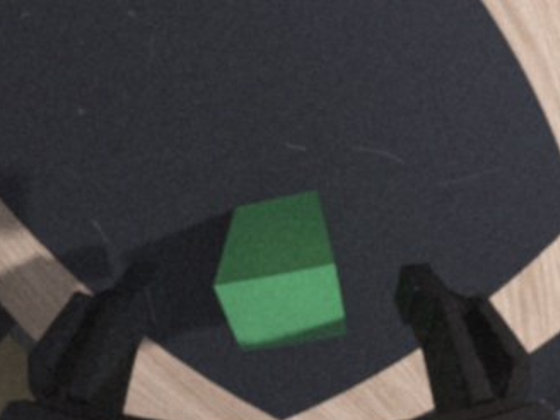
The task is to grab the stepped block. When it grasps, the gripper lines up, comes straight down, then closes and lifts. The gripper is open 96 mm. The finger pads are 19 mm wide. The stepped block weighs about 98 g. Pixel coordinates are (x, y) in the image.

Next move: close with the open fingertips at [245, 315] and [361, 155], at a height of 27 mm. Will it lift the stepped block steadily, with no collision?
Yes.
